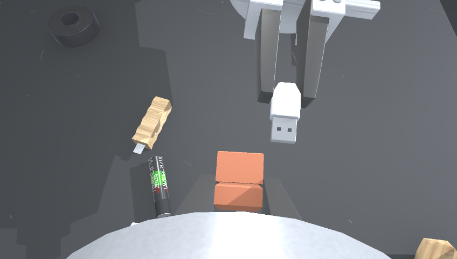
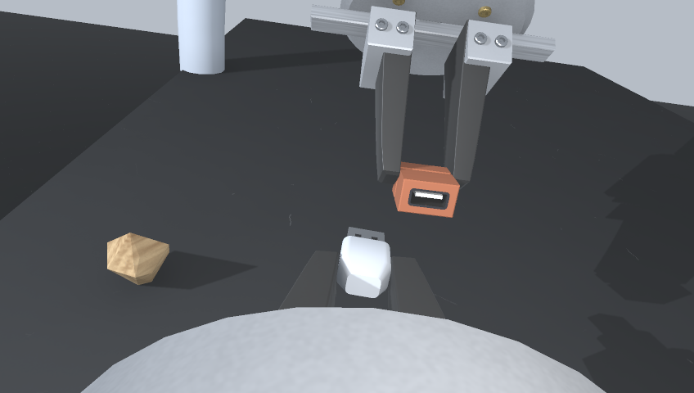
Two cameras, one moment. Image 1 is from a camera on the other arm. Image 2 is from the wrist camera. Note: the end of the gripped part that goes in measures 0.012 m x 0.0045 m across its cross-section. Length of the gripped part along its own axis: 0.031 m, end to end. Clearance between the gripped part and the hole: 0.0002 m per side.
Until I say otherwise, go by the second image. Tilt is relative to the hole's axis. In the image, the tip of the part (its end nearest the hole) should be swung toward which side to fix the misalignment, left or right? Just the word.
left
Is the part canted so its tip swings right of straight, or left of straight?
Right
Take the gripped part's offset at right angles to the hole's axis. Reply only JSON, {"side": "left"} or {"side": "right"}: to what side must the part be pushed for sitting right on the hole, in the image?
{"side": "right"}
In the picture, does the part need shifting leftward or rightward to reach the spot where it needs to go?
It needs shifting rightward.
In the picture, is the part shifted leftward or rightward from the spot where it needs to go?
It's shifted leftward.
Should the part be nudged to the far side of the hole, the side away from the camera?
No
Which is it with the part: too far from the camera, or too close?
Too far from the camera, 2.7 mm.
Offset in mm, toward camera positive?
-2.7 mm
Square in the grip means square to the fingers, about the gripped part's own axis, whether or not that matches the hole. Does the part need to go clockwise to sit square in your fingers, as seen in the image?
No
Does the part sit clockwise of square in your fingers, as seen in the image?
Yes
